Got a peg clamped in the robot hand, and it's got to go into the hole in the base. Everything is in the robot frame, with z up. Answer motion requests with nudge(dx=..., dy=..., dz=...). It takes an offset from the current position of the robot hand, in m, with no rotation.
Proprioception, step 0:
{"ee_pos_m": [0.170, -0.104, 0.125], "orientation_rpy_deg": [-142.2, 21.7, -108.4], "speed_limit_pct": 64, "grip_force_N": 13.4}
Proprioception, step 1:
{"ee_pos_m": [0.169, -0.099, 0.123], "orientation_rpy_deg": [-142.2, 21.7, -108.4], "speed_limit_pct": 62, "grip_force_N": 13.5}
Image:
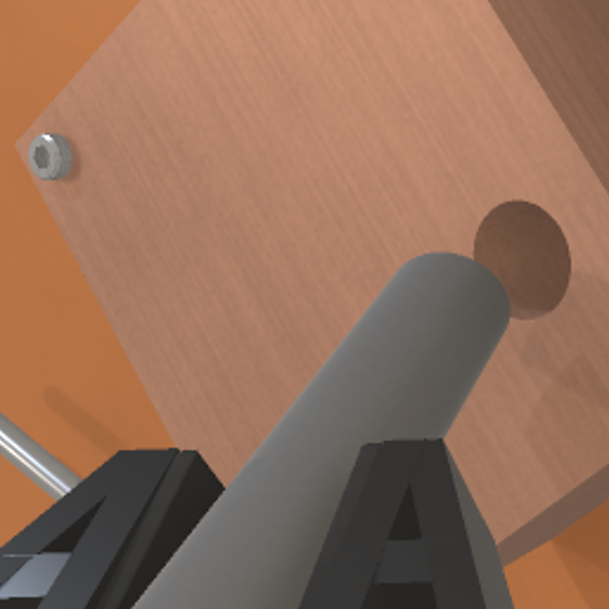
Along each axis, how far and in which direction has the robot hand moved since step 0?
[-0.001, 0.005, -0.002]
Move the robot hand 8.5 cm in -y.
nudge(dx=0.000, dy=-0.085, dz=0.000)
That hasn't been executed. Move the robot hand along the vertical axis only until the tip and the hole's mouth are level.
nudge(dx=0.000, dy=0.000, dz=-0.006)
